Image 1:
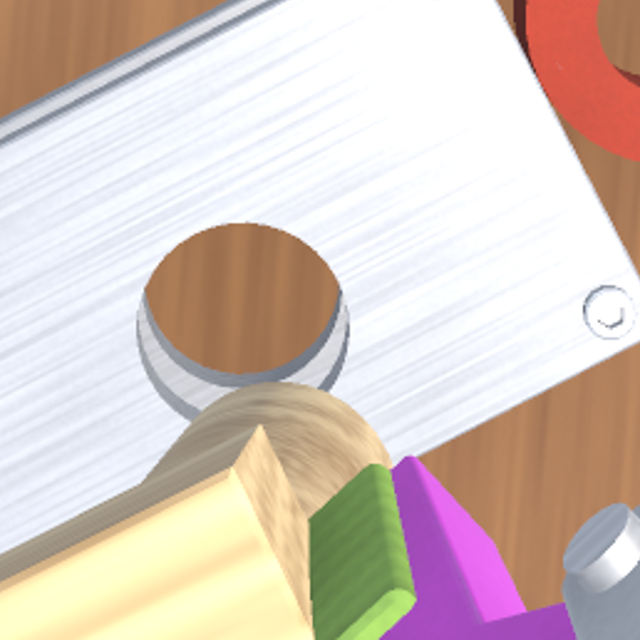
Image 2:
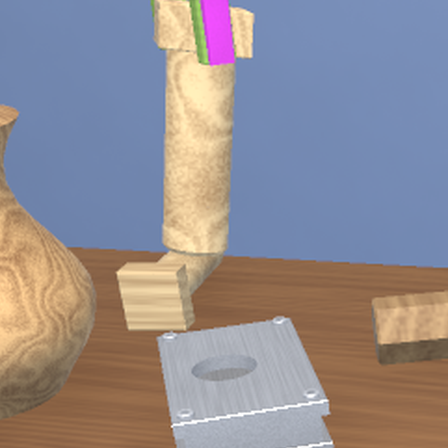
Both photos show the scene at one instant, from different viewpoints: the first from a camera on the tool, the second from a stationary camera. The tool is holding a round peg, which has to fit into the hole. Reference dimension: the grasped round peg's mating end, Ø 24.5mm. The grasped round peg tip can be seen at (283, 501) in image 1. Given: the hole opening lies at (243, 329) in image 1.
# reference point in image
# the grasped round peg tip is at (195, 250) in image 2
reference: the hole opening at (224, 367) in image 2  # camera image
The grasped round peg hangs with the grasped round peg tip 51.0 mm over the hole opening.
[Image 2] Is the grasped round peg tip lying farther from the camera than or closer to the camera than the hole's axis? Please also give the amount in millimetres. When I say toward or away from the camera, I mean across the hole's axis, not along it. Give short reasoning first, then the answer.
Image 2: tip at (195, 250), hole at (224, 367)
Image 1: tip at (283, 501), hole at (243, 329)
Let g be the gap along the axis, d the offset away from image 2's camera, and s the offset to the right in image 2
s ≈ -3.9 mm
In image 2 it looks 46.1 mm out along the axis: 0.92 g + 0.39 d = 46.1
In image 1 it looks 3.8 mm across the axis (right is positive): -0.91 d - 0.4 s = 3.8
Solving: g = 51.2 mm, d = -2.5 mm
=> closer, 2.5 mm
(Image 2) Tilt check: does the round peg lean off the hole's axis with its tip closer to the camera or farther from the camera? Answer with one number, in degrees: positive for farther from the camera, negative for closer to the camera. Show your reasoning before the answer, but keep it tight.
If it were straight, the round peg would be seen about 73° from end-on
It's seen about 77° from end-on
Its back end leans 77 - 73 = 4° farther from the camera, so its tip points closer to the camera
=> -4
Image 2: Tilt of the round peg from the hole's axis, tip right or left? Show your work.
Tip at (195, 250)
50 mm back along its center line: (199, 116)
If it were straight, that would be at (173, 117)
The difference has a component of 26.3 px right
At about 2.77 px/mm, that's 26.3 / 2.77 = 9.5 mm
Its back end leans asin(9.5 / 50) = 11° that way, so its tip points left
=> left
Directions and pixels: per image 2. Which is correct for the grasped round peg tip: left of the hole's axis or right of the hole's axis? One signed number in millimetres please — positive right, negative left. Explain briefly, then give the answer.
Tip at (195, 250), hole at (224, 367)
Gap along the axis ≈ 51.0 mm
Pushed straight in, it lands at (215, 370)
Its miss has a component of 9.7 px left
Scale that way ≈ 2.48 px/mm
Offset = 9.7 / 2.48 = 3.9 mm
=> -3.9
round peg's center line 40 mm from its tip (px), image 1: (228, 608)
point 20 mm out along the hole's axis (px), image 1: (243, 379)
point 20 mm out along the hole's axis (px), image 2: (217, 321)
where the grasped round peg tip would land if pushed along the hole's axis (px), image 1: (273, 349)
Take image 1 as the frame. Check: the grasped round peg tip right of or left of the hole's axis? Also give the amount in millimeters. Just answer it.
right, 3.7 mm
